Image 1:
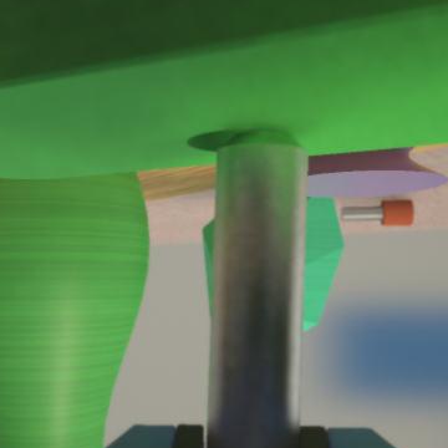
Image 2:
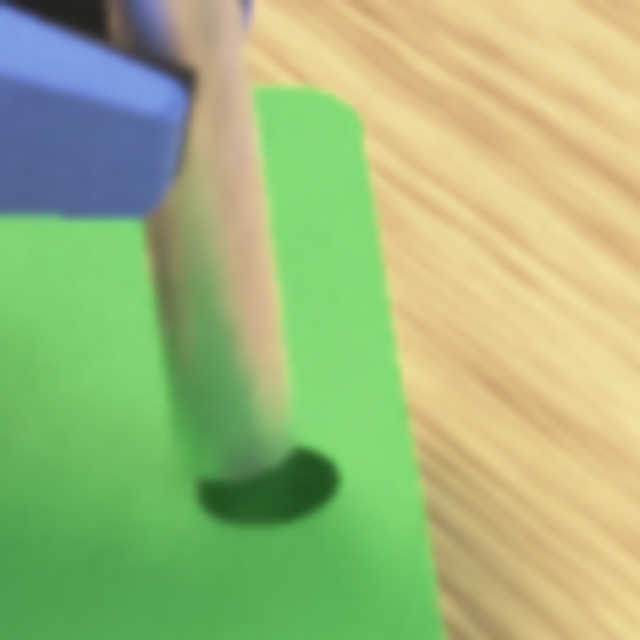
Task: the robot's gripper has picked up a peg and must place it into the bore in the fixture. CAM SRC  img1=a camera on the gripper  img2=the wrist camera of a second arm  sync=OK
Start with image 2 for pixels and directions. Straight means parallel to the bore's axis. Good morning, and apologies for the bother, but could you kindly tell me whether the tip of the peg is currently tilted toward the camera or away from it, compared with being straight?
Away
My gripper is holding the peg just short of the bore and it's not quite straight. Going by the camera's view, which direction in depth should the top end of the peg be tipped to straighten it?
Away from the camera
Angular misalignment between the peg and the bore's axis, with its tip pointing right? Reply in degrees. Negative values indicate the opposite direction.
0
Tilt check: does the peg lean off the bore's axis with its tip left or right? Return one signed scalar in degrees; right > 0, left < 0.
0
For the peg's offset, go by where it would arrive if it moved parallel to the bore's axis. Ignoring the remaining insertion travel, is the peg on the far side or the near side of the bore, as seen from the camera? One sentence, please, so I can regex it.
It is on the far side.
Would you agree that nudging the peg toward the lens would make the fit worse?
No
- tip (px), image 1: [262, 137]
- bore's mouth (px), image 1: [237, 141]
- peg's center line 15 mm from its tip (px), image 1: [257, 303]
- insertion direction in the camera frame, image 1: [-0.01, -1.00, 0.06]
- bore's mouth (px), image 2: [268, 484]
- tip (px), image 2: [237, 458]
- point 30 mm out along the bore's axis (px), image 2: [219, 92]
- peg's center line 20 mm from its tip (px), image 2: [203, 210]
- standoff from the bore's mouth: 0.3 mm
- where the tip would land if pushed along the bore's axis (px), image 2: [238, 462]
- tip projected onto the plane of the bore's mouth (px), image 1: [262, 134]
